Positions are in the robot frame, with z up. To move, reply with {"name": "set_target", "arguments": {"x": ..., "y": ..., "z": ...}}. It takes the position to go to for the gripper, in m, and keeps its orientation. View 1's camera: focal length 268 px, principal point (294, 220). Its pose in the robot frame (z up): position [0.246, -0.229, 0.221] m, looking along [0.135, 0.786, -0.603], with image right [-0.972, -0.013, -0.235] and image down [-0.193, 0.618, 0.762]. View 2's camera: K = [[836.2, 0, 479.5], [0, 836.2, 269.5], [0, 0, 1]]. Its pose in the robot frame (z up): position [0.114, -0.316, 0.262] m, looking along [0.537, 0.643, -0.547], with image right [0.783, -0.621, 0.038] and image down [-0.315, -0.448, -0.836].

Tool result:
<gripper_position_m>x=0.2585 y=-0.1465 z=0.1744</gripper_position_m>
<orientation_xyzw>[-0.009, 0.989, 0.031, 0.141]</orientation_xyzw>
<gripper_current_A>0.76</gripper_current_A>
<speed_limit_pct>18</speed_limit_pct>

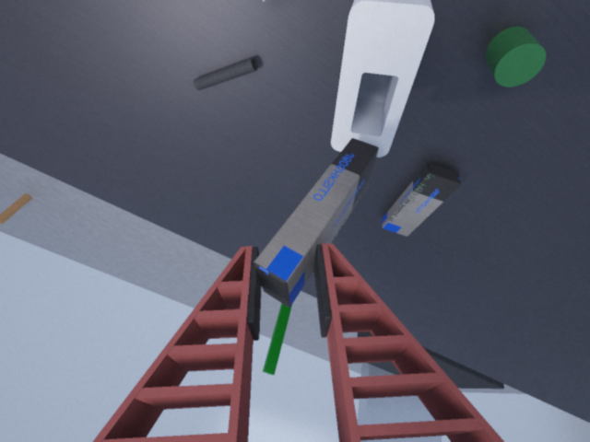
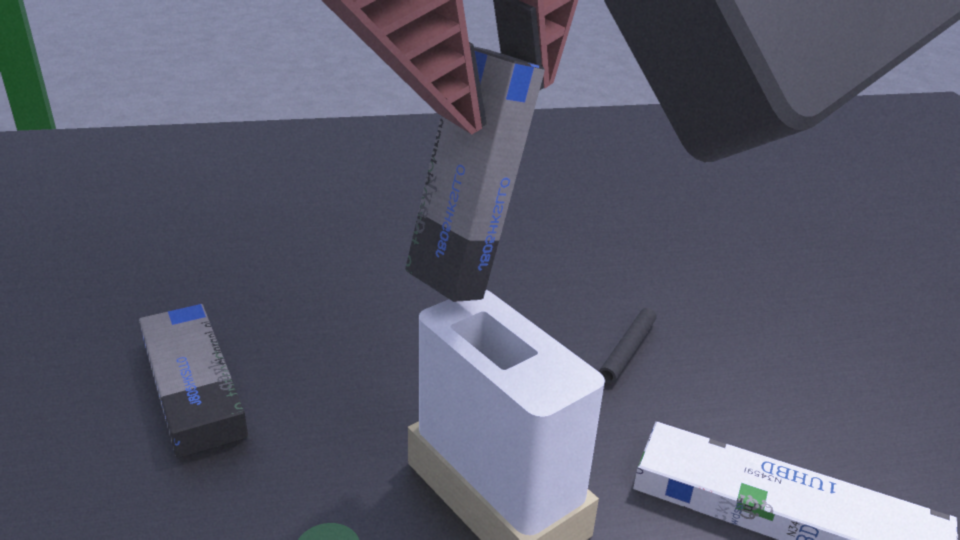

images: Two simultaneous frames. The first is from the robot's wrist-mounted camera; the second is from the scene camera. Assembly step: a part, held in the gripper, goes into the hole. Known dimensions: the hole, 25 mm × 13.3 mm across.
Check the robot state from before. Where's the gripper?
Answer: x=0.2585 y=-0.1465 z=0.1744
